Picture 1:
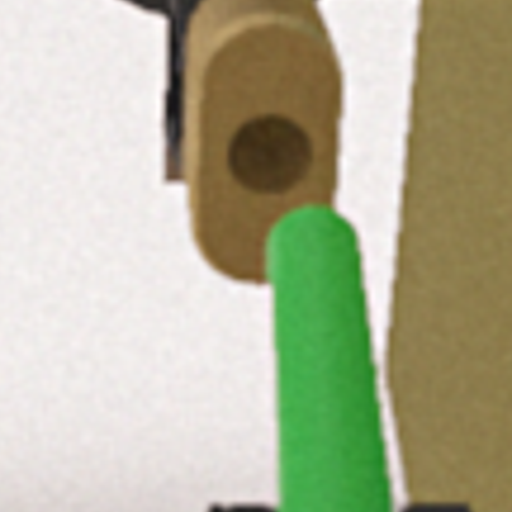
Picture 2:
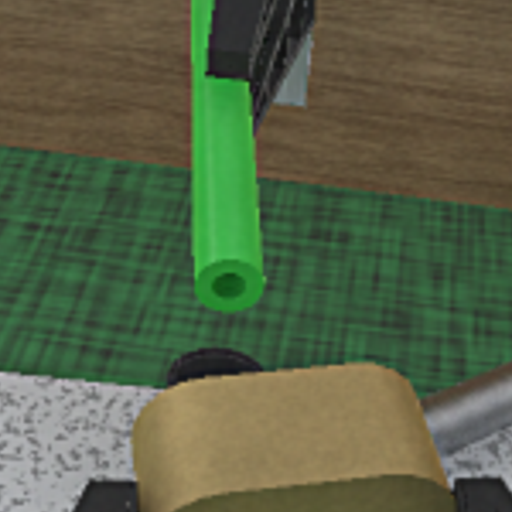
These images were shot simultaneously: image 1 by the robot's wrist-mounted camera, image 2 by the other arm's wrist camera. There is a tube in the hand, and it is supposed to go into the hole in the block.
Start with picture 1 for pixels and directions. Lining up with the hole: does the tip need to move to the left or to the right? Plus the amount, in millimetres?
left, 2.5 mm

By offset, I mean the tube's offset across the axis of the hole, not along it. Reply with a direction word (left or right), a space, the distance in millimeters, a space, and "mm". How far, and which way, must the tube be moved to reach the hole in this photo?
left 2.5 mm

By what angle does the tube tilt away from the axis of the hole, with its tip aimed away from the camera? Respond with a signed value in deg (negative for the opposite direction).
-6

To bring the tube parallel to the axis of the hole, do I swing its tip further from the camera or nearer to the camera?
further

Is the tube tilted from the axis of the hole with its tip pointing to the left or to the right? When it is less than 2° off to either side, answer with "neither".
right

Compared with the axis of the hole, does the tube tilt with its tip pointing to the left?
no
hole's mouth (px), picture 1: (269, 155)
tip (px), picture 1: (315, 247)
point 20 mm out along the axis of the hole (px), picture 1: (283, 221)
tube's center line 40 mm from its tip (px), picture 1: (335, 495)
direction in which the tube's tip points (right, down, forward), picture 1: [0.01, -0.43, 0.90]
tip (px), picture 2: (229, 286)
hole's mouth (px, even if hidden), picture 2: (272, 423)
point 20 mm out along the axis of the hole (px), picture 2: (245, 313)
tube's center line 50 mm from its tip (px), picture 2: (220, 83)
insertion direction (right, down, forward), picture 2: [0.14, 0.58, -0.81]
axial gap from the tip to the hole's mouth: 28.7 mm
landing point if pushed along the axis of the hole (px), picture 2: (264, 438)
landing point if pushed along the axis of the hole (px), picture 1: (291, 148)
